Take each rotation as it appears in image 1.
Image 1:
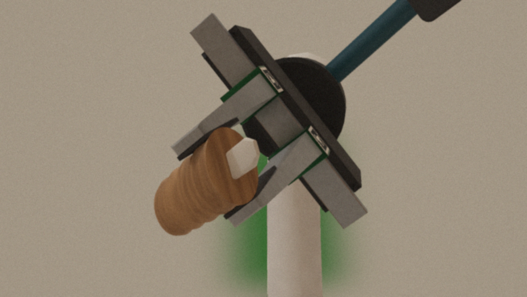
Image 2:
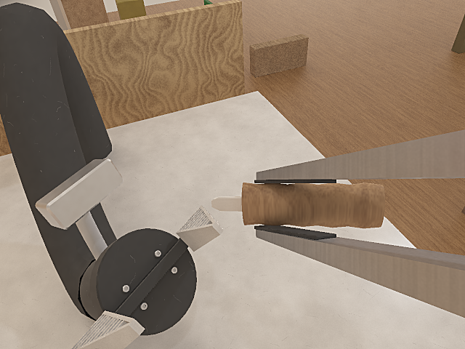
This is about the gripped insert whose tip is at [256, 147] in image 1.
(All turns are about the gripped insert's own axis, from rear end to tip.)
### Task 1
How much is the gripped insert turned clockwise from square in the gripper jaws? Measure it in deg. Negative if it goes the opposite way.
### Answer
25
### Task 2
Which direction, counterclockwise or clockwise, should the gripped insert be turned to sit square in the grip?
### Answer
Counterclockwise
